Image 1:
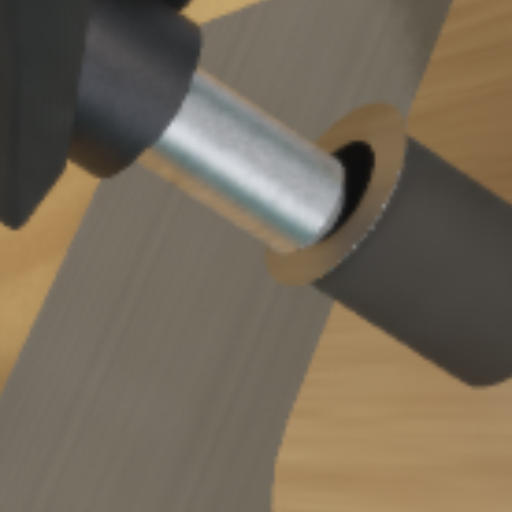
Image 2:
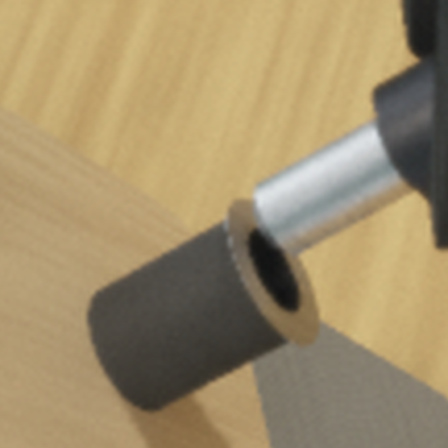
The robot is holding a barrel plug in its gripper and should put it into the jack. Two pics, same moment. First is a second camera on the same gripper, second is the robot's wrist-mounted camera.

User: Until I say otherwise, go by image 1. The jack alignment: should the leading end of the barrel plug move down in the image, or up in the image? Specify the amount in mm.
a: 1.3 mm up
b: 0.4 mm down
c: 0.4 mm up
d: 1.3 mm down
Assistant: a
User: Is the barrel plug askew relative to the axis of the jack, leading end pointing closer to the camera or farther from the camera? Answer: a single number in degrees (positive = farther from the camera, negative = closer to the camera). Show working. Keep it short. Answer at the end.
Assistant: Leading end at [318, 213]
10 mm back along its center line: [160, 109]
If it were straight, that would be at [160, 109]
The difference has a component of 0.0 px closer to the camera
At about 7.18 px/mm, that's 0.0 / 7.18 = 0.0 mm
Its tail end leans asin(0.0 / 10) = 0° that way
Answer: 0
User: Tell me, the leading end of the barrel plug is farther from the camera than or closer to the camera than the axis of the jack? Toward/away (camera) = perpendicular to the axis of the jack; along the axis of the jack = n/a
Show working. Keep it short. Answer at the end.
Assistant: Image 1: leading end at [318, 213], jack at [333, 193]
Image 2: leading end at [268, 223], jack at [274, 270]
Let g be the gap along the axis, d the offset away from image 1's camera, and s the offset downward in image 1
s ≈ 1.3 mm
In image 1 it looks 0.1 mm out along the axis: 0.9 g + 0.44 d = 0.1
In image 2 it looks -2.9 mm across the axis (down is positive): 0.83 d - 0.56 s = -2.9
Solving: g = 1.4 mm, d = -2.6 mm
Answer: Closer
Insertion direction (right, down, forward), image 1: [0.82, 0.54, 0.20]
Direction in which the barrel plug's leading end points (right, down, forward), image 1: [0.82, 0.54, 0.20]
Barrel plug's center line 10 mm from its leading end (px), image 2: [395, 153]
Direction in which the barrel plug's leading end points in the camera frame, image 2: [-0.84, 0.49, 0.23]
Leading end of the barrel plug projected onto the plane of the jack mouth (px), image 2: [251, 233]
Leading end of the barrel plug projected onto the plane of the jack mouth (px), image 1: [340, 227]
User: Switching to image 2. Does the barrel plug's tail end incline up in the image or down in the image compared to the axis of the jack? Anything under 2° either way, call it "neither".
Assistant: neither
